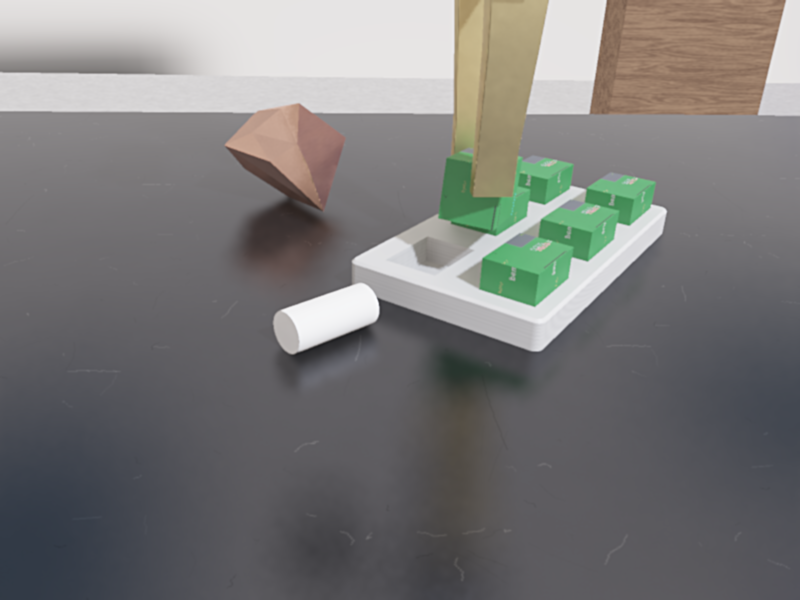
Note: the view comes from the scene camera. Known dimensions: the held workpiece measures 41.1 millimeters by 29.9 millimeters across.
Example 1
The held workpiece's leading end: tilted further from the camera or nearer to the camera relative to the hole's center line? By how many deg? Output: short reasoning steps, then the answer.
If it were straight, the held workpiece would be seen about 69° from end-on
It's seen about 76° from end-on
Its back end leans 76 - 69 = 7° further from the camera, so its leading end points nearer to the camera
Answer: 7° nearer

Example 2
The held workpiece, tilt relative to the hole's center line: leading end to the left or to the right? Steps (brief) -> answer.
Leading end at [476, 216]
10 mm back along its center line: [479, 198]
If it were straight, that would be at [478, 198]
The difference has a component of 1.3 px to the right
At about 1.9 px/mm, that's 1.3 / 1.9 = 0.7 mm
Its back end leans asin(0.7 / 10) = 4° that way, so its leading end points to the left
Answer: Left

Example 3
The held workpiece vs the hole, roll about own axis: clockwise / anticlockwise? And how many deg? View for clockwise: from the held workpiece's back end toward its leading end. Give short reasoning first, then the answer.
Across its leading end, its midline runs from [450, 210] to [503, 222]
Matched to the hole, that would run from [452, 209] to [501, 223]
So it's rolled about 12° anticlockwise
Answer: 12° anticlockwise

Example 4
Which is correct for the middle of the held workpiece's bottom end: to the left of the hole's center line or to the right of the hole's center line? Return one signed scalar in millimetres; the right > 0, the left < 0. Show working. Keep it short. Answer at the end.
Leading end at [476, 216], hole at [431, 255]
Gap along the axis ≈ 19.9 mm
Pushed straight in, it lands at [473, 250]
Its miss has a component of 41.9 px to the right
Scale that way ≈ 1.86 px/mm
Offset = 41.9 / 1.86 = 22.5 mm
Answer: 22.5

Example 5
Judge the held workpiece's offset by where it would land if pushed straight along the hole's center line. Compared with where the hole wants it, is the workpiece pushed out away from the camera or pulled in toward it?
Pushed out

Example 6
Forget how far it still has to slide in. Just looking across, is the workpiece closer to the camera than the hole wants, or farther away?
farther away

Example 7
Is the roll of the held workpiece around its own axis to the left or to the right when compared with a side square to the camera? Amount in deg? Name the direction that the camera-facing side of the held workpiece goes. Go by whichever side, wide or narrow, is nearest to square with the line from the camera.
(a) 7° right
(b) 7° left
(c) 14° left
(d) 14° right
c

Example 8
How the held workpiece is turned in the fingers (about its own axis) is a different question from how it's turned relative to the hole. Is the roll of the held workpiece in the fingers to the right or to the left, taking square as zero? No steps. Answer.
Left

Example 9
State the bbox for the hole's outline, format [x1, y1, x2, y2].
[385, 236, 475, 275]

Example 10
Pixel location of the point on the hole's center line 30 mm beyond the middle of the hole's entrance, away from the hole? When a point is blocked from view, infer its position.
[434, 201]

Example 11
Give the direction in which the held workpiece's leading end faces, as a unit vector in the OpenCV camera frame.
[-0.12, 0.93, 0.36]

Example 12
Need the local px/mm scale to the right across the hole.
1.9

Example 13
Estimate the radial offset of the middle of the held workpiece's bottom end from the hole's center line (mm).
24.8
